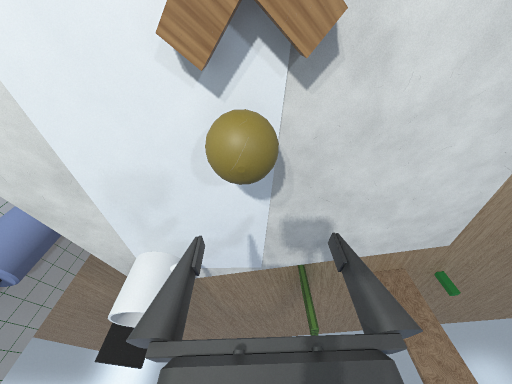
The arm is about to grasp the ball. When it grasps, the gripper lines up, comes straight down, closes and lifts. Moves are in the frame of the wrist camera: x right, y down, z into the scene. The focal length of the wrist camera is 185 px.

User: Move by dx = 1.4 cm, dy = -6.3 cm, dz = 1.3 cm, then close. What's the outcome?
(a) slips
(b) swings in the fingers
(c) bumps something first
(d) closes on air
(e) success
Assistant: c
